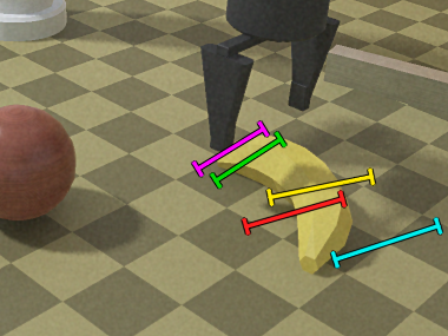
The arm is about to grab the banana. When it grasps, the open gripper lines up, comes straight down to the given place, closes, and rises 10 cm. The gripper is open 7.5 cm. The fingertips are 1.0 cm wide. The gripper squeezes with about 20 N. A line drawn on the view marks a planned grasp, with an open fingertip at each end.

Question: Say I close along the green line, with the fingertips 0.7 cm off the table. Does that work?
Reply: Yes
